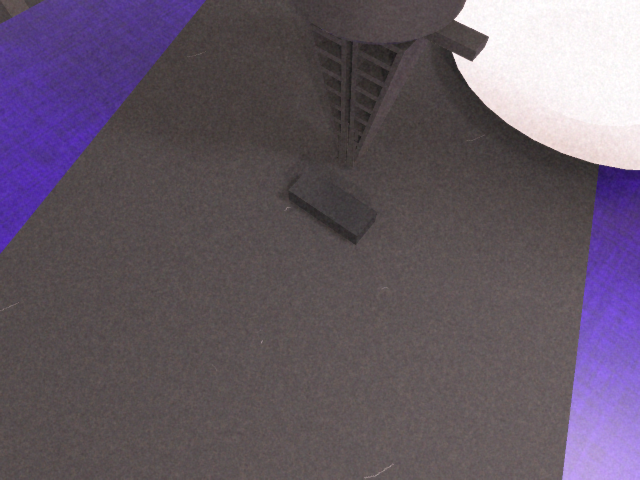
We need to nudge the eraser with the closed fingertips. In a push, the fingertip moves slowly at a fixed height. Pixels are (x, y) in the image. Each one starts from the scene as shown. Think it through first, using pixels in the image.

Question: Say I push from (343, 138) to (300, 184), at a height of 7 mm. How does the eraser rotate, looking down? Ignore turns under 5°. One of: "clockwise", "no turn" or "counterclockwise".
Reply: Center of mass: (331, 205)
Looking along the push, its line passes 26 mm right of the center of mass.
Pushing on the right turns it counterclockwise.
Answer: counterclockwise

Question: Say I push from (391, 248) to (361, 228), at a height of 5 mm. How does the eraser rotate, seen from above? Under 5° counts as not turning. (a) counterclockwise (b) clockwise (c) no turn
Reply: Center of mass: (331, 205)
Looking along the push, its line passes 1 mm left of the center of mass.
That leaves almost no lever to turn it.
Answer: c

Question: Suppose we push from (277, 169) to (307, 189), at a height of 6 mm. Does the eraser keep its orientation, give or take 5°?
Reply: Center of mass: (331, 205)
The line of the push goes through the center of mass.
That leaves almost no lever to turn it.
Answer: Yes.

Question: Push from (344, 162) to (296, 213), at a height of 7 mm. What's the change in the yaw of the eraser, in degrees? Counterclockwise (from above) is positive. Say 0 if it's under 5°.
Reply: Center of mass: (331, 205)
Looking along the push, its line passes 13 mm right of the center of mass.
Pushing on the right turns it counterclockwise.
Answer: 61

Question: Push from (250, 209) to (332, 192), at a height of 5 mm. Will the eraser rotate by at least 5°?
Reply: Center of mass: (331, 205)
Looking along the push, its line passes 10 mm left of the center of mass.
Pushing on the left turns it clockwise.
Answer: Yes
